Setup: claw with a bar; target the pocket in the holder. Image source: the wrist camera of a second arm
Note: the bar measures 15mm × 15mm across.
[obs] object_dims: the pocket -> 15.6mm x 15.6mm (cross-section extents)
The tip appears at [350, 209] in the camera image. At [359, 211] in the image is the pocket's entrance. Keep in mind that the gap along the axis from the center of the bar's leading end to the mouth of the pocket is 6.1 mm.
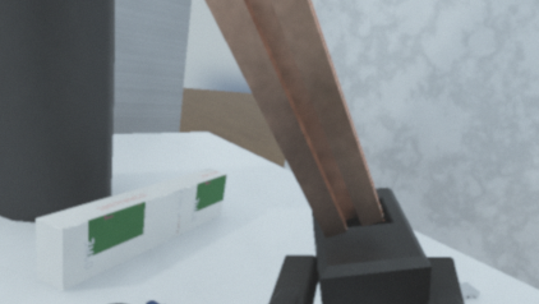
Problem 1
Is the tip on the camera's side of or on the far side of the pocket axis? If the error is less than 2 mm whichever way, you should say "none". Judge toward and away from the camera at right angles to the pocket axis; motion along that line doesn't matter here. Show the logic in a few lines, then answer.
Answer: Tip at [350, 209], pocket at [359, 211]
Gap along the axis ≈ 6.1 mm
Pushed straight in, it lands at [351, 229]
Its miss has a component of 18.3 px towards the camera
Scale that way ≈ 1.81 px/mm
Offset = 18.3 / 1.81 = 10.1 mm
Answer: camera's side
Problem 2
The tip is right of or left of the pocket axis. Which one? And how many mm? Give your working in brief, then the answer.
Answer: Tip at [350, 209], pocket at [359, 211]
Gap along the axis ≈ 6.1 mm
Pushed straight in, it lands at [351, 229]
Its miss has a component of 8.4 px left
Scale that way ≈ 3.64 px/mm
Offset = 8.4 / 3.64 = 2.3 mm
Answer: left, 2.3 mm
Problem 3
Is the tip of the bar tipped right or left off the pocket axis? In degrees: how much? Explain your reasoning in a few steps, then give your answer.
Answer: Tip at [350, 209]
30 mm back along its center line: [309, 108]
If it were straight, that would be at [346, 90]
The difference has a component of 36.8 px left
At about 4.67 px/mm, that's 36.8 / 4.67 = 7.9 mm
Its back end leans asin(7.9 / 30) = 15° that way, so its tip points right
Answer: right, 15 degrees
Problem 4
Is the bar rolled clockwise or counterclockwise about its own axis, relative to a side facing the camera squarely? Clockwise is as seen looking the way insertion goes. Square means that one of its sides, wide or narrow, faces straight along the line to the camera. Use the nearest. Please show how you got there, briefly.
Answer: Across its tip, its midline runs from [323, 218] to [378, 200]
Square to the camera, that would run from [323, 220] to [377, 198]
So it's rolled about 8° clockwise
Answer: clockwise
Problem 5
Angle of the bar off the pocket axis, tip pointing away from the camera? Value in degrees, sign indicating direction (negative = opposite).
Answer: 15
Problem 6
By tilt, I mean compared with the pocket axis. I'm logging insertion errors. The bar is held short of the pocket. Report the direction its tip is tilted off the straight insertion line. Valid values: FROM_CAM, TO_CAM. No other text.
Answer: FROM_CAM
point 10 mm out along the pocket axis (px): [358, 179]
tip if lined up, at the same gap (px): [359, 191]
